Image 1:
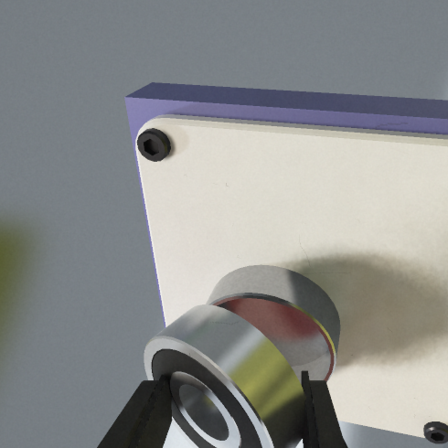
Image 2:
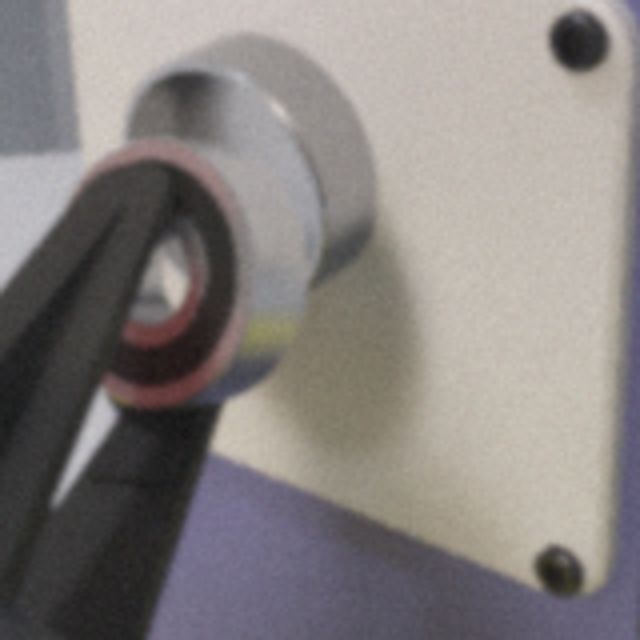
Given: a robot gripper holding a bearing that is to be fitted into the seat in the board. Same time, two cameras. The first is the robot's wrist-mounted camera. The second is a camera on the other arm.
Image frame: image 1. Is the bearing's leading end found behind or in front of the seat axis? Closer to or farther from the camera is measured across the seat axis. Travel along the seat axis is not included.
In front
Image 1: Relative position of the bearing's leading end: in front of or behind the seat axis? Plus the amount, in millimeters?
In front, 12 mm
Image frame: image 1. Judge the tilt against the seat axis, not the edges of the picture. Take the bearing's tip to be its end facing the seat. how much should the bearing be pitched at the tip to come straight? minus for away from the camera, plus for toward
-6°
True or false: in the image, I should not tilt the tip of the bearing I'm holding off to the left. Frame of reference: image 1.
False
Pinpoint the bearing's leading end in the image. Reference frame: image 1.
[239, 375]
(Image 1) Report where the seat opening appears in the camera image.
[262, 350]
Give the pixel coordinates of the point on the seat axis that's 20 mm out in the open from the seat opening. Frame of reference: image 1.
[237, 428]
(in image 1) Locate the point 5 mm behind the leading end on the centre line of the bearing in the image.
[221, 394]
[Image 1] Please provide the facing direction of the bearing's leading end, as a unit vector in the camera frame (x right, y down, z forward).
[0.60, -0.42, 0.69]
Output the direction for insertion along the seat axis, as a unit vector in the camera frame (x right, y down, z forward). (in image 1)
[0.23, -0.50, 0.84]
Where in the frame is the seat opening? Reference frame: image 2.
[218, 189]
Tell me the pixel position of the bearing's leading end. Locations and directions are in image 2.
[201, 273]
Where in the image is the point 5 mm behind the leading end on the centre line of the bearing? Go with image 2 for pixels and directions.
[173, 273]
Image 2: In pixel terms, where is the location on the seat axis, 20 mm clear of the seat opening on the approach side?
[108, 251]
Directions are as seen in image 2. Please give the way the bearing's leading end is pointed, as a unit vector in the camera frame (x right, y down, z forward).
[0.68, -0.05, 0.74]
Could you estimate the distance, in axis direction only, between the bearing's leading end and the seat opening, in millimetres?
18 mm
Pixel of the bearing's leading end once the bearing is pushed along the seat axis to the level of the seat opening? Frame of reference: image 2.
[297, 216]
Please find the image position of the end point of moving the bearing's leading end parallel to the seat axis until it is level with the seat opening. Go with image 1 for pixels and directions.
[263, 310]
